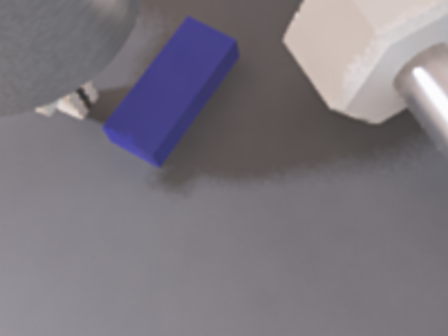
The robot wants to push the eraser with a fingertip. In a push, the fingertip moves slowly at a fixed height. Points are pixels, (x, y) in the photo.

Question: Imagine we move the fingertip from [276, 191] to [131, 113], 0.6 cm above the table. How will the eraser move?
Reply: It slides, and turns clockwise by about 40° (seen from above).
